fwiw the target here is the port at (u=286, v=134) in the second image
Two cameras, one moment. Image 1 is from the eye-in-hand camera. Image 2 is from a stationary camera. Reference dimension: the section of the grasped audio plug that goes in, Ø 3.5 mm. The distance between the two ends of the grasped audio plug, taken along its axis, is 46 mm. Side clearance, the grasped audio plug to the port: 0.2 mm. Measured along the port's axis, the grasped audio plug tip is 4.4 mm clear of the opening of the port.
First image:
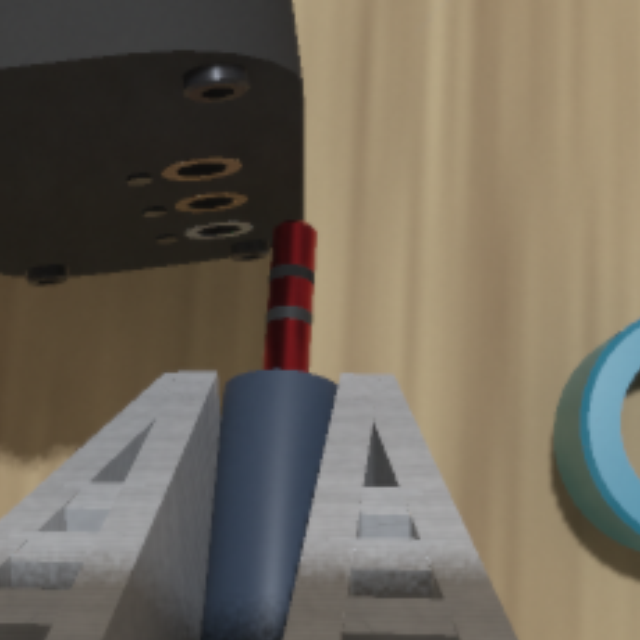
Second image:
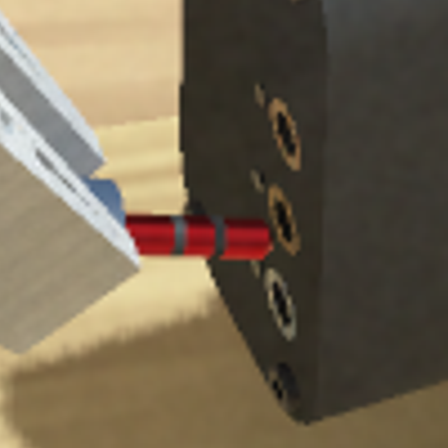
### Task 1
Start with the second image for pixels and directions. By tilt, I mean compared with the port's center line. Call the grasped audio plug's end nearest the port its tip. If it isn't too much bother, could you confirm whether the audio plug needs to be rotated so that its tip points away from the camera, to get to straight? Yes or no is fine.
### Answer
No
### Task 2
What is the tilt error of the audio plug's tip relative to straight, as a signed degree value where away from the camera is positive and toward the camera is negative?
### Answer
+6.8°
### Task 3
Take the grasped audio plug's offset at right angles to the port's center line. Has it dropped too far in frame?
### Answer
Yes
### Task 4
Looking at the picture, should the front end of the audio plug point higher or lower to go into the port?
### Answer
higher
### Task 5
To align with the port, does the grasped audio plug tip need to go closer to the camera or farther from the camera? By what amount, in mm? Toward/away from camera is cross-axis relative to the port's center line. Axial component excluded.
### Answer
0.8 mm farther
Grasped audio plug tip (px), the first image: (295, 226)
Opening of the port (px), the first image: (201, 169)
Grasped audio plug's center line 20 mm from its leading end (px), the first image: (279, 471)
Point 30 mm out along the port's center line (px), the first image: (245, 573)
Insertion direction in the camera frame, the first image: [-0.13, -0.96, 0.25]
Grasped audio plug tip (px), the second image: (266, 239)
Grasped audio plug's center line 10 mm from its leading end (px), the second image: (152, 235)
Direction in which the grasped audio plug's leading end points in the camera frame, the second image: [0.96, 0.06, 0.29]
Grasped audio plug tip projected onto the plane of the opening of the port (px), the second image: (316, 224)
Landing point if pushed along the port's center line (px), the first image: (288, 172)
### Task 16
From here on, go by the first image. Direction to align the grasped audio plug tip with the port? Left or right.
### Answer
Left
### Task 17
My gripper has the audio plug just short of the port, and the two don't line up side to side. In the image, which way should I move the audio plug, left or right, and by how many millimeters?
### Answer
Left, 6.7 mm
